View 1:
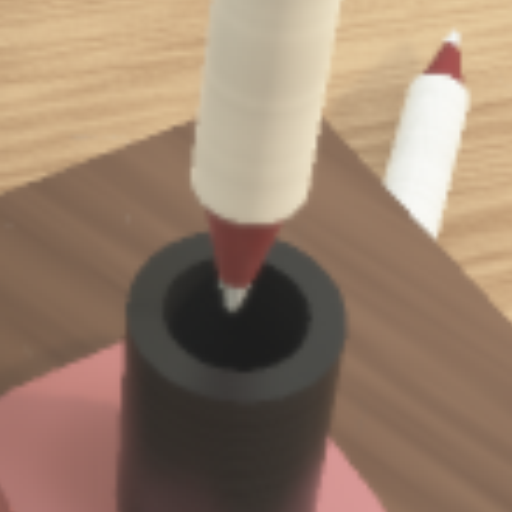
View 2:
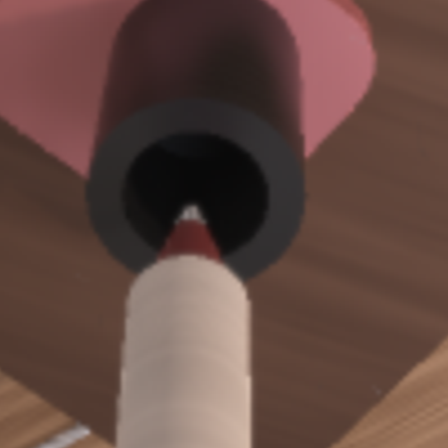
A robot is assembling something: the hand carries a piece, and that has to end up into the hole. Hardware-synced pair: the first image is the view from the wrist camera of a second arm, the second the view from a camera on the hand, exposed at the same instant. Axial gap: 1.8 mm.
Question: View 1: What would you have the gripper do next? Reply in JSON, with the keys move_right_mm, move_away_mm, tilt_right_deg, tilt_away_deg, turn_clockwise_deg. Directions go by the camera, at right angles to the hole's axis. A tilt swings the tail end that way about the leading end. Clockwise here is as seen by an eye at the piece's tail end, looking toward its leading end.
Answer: {"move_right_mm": 0.6, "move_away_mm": 0.7, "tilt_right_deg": -1, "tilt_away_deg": 0, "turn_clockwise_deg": 0}
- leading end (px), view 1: (231, 306)
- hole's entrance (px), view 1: (236, 312)
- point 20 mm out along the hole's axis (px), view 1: (250, 194)
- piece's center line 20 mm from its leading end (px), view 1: (248, 188)
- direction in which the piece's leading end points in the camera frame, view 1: [-0.04, 0.76, 0.64]
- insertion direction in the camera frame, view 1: [-0.02, 0.77, 0.64]
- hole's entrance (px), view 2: (195, 197)
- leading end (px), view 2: (191, 211)
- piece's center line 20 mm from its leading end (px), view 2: (188, 301)
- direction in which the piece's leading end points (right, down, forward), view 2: [0.00, -0.36, 0.93]
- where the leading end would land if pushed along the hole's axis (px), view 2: (191, 203)
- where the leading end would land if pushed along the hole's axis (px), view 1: (230, 316)
